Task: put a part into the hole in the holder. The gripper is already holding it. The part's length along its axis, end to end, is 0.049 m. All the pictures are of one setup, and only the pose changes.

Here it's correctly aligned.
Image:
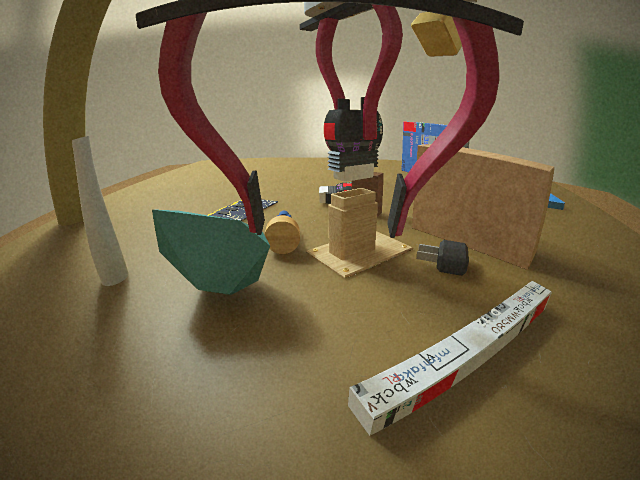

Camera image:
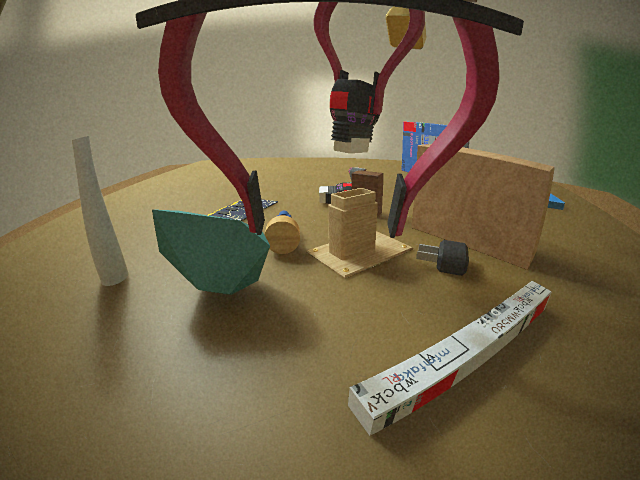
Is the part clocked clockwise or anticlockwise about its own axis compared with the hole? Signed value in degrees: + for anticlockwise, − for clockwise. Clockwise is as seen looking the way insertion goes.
20
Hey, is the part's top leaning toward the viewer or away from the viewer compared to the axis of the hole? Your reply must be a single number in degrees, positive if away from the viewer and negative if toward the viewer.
1
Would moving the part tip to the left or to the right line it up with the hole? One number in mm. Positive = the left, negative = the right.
-1.9
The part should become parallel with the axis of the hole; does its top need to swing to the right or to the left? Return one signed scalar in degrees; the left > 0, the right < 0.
7
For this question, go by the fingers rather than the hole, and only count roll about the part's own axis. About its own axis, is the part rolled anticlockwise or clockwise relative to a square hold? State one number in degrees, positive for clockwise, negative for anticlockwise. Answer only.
5
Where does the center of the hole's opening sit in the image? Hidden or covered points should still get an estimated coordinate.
(353, 192)

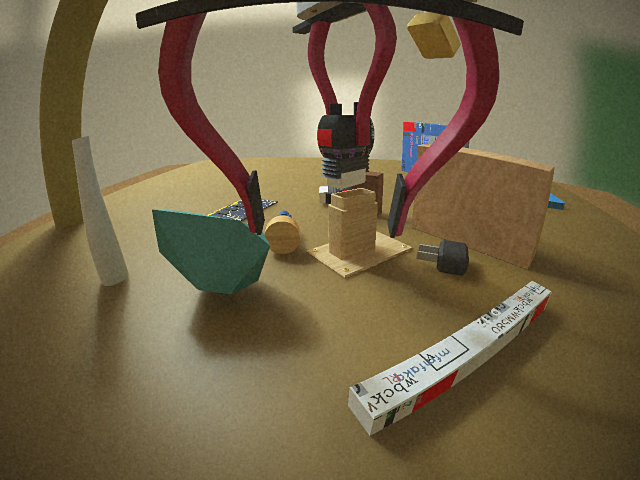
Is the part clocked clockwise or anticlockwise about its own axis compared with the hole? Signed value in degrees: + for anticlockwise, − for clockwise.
11
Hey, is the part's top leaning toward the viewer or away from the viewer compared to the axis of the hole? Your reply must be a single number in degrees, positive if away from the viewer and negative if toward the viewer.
0
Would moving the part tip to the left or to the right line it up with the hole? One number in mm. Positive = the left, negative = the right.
-5.0
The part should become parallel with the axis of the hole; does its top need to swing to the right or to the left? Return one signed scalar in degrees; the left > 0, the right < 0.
0
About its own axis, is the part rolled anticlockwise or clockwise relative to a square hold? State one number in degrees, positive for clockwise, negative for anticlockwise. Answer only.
-11
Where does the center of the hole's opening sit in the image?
(353, 192)

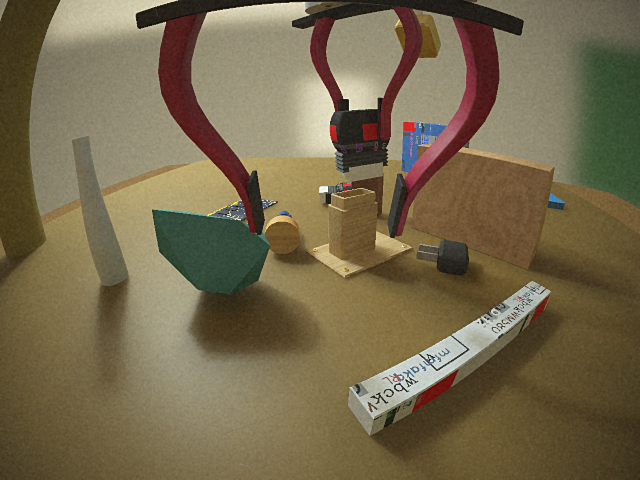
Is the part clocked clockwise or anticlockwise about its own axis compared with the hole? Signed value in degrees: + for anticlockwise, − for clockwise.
-15
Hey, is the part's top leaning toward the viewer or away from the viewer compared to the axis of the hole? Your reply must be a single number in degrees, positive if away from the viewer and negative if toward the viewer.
-4
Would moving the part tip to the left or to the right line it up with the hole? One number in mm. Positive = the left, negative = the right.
6.6
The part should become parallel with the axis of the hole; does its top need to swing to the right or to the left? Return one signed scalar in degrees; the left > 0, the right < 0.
-4
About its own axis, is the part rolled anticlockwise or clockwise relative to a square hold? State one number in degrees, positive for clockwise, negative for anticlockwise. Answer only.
29
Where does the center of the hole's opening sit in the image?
(353, 192)

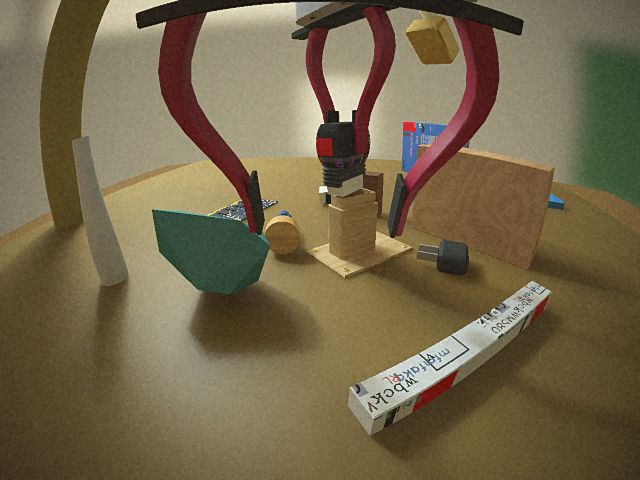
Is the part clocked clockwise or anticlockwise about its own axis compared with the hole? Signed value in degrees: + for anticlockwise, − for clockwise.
18
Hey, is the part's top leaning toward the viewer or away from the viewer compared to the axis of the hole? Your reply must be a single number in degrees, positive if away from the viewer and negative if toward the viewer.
-1
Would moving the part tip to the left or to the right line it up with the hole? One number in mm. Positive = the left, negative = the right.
-5.7
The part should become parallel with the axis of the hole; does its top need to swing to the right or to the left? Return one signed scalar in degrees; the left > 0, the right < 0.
-2
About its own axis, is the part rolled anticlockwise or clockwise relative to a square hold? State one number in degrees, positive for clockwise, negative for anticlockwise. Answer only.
-18
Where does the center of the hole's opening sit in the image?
(353, 192)

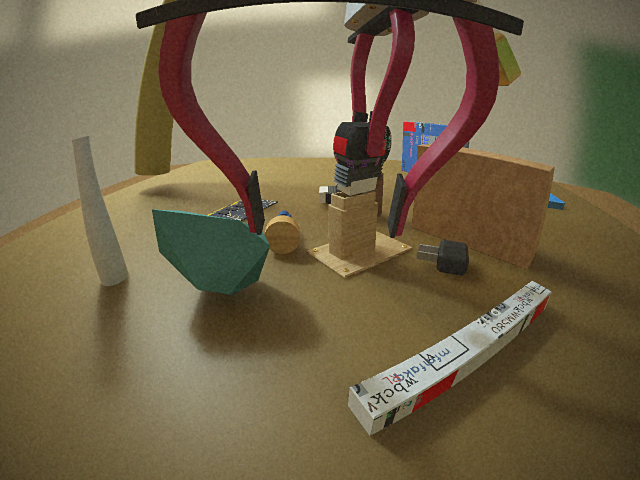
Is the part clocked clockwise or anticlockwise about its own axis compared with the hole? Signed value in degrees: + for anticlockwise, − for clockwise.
4
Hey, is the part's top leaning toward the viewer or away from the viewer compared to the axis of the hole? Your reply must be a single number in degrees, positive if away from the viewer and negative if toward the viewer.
-7
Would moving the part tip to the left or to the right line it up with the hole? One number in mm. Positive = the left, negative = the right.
2.2
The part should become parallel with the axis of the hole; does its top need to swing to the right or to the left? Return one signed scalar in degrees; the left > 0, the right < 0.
7
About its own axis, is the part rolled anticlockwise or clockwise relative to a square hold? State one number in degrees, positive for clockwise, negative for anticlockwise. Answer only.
-27
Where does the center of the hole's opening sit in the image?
(353, 192)
